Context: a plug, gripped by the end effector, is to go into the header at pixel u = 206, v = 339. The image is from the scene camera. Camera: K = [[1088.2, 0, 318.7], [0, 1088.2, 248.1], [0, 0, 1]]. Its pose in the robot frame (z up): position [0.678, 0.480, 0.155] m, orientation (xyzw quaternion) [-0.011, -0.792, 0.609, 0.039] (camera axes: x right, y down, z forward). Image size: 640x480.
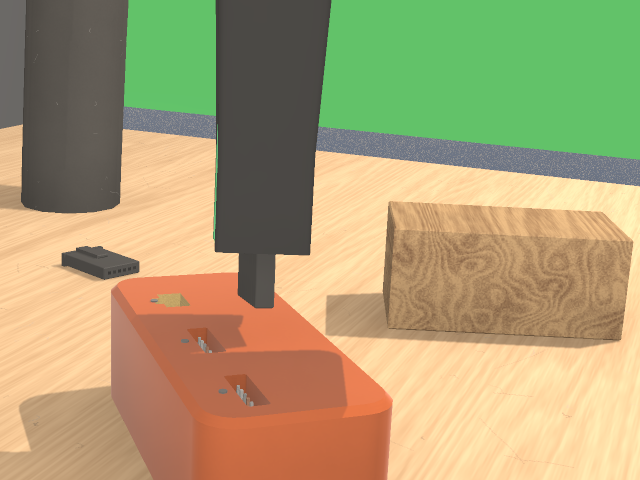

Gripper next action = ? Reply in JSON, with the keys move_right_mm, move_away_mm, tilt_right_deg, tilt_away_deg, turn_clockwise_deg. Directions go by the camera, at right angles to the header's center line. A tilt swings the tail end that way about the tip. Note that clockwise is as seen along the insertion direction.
{"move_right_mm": -12.2, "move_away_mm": -7.6, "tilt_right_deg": 0, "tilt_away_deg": -7, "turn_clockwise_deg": -3}
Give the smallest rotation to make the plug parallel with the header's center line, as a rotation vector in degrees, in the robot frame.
[-7, 0, 0]
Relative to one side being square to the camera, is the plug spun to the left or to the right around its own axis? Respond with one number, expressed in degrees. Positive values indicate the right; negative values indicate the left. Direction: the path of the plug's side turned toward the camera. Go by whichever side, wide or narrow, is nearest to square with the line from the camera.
16
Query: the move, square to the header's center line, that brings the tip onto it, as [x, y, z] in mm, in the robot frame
[12.2, 7.7, 0.0]
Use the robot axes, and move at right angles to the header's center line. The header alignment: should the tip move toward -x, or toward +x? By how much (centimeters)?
+x, 1.2 cm
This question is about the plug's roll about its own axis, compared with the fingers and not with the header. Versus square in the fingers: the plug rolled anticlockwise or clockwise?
anticlockwise
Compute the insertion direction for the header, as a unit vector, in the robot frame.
[0.00, 0.00, -1.00]
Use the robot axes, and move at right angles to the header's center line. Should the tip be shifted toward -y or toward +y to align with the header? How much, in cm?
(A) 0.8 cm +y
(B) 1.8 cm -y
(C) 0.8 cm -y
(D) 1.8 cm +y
A
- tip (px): (255, 301)
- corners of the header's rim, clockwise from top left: (186, 329), (206, 327), (227, 351), (205, 353)
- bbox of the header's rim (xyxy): [186, 327, 227, 353]
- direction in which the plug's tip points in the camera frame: [-0.04, 0.99, 0.14]
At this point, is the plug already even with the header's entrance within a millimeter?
no
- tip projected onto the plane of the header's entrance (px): (254, 331)
